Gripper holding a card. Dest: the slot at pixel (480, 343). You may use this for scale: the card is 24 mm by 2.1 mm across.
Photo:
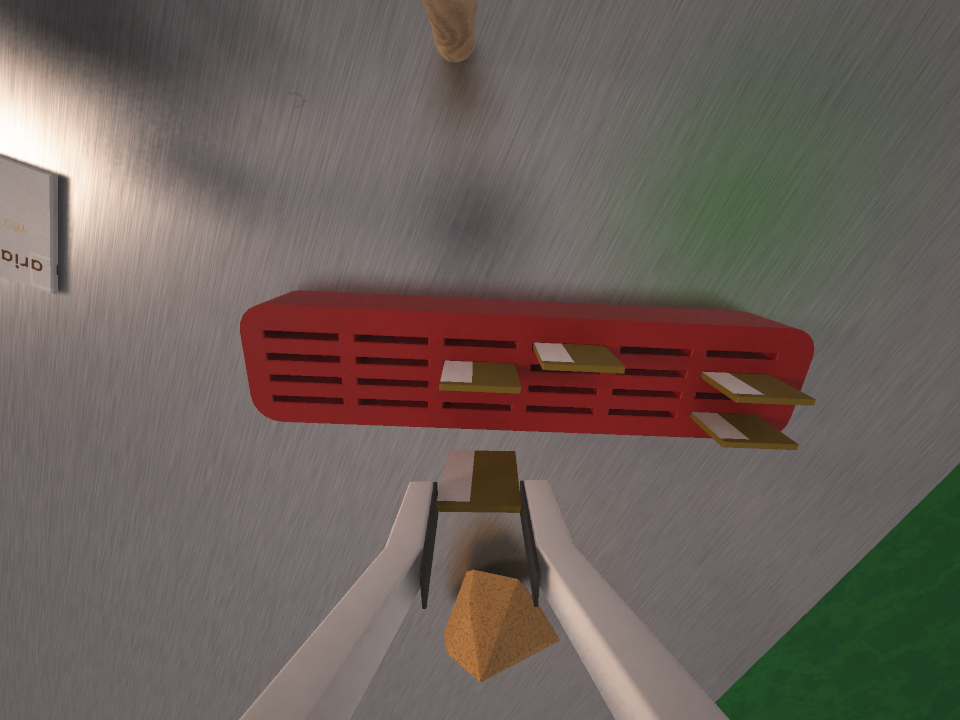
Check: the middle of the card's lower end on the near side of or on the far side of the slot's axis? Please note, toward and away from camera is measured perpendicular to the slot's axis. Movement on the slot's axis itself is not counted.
far side
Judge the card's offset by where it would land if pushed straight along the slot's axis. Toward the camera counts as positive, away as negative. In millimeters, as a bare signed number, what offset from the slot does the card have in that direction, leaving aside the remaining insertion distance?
-39.8
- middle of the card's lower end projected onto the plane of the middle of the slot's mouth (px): (481, 446)
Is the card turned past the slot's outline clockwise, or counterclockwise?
counterclockwise
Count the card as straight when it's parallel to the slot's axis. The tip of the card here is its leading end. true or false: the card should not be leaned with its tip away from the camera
true
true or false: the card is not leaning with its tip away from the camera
false
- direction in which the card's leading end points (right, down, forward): [0.03, -0.26, 0.96]
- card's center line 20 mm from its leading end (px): (479, 484)
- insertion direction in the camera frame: [-0.01, -0.34, 0.94]
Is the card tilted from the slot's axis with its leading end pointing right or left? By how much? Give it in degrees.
2° right
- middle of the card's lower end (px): (481, 453)
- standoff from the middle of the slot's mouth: 4.1 mm
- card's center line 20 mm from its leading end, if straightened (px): (482, 489)
